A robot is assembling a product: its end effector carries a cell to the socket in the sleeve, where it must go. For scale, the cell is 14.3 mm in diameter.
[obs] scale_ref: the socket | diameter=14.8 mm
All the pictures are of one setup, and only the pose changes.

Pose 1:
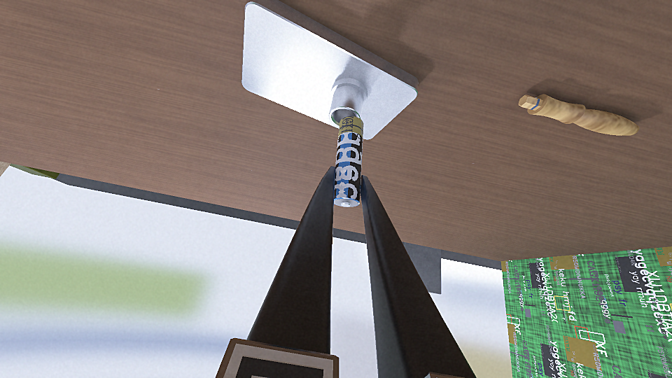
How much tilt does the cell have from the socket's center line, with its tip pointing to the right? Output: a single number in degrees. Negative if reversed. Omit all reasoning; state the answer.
-5
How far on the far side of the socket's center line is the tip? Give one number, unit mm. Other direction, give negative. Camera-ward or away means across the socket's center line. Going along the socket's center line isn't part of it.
-4
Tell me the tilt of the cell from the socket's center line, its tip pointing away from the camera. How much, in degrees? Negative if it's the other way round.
0
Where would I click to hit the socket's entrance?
[344, 118]

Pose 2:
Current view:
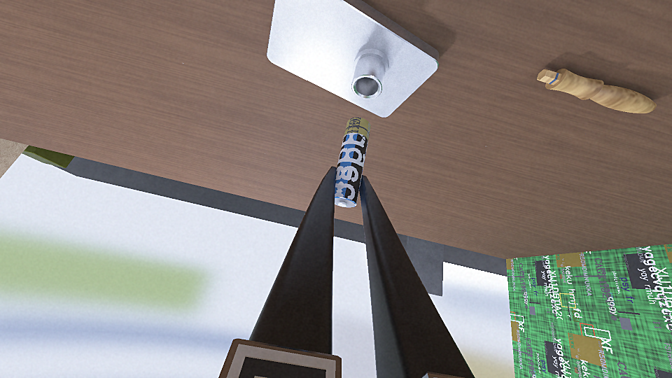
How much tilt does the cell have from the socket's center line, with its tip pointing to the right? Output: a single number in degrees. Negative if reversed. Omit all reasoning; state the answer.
0
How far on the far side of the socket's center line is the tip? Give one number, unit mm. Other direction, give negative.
0
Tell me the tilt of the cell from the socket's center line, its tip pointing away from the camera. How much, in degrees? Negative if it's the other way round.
0
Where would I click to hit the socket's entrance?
[366, 88]

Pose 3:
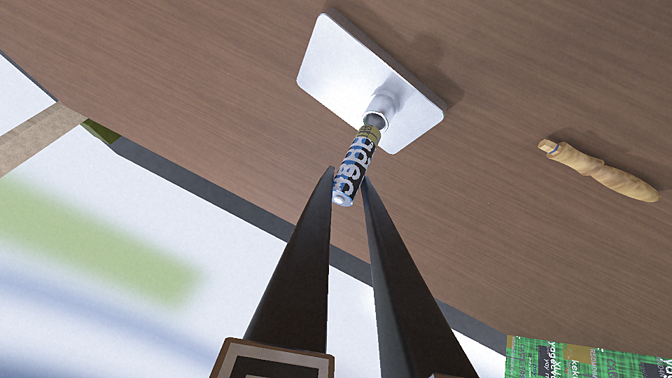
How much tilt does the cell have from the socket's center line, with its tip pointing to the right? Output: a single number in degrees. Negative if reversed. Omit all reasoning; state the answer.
-2
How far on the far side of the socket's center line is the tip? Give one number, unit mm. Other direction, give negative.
-12
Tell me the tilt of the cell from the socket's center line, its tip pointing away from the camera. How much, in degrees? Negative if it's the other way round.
2
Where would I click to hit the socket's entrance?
[374, 123]
